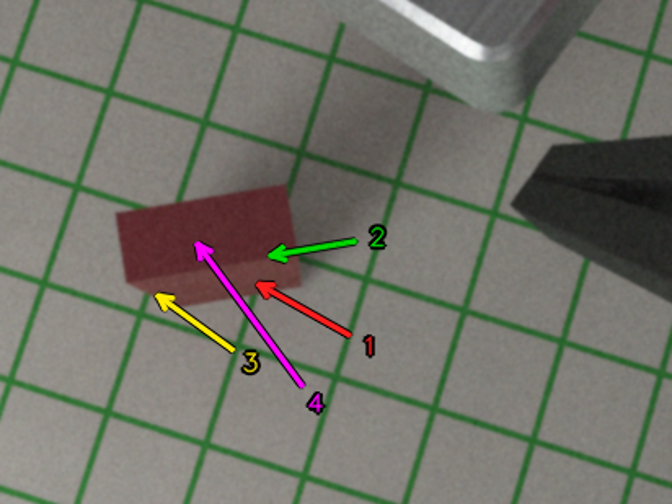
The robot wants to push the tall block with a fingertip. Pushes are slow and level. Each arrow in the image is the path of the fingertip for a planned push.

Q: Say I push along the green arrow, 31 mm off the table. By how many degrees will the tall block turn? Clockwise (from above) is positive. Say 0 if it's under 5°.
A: 0
